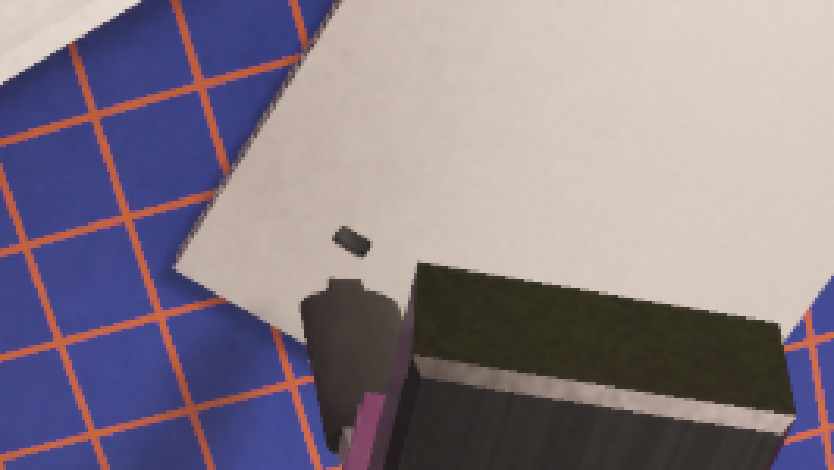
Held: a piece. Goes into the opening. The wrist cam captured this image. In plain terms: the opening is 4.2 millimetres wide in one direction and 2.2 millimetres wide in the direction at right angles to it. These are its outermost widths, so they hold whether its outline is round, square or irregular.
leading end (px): [344, 284]
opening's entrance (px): [352, 241]
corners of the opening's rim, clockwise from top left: [342, 226], [371, 243], [362, 257], [333, 240]
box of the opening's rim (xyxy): [333, 226, 371, 257]
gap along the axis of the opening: 22 mm
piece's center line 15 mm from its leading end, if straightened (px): [349, 335]
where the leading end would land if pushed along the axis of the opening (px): [337, 223]
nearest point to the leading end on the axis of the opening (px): [360, 304]
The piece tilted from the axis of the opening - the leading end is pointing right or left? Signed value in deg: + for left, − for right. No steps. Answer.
4
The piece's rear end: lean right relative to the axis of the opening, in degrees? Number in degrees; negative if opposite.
4
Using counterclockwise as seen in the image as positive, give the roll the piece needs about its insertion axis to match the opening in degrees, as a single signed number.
-25
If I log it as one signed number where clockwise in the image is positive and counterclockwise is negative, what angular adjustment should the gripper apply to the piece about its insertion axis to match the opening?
25°
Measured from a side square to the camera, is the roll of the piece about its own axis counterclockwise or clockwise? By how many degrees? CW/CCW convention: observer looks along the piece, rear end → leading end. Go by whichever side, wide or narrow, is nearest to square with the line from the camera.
clockwise, 20°
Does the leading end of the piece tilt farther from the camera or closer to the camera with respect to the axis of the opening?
closer
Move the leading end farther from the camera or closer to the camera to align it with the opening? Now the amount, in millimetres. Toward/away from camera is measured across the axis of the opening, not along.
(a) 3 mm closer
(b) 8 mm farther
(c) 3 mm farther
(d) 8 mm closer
c
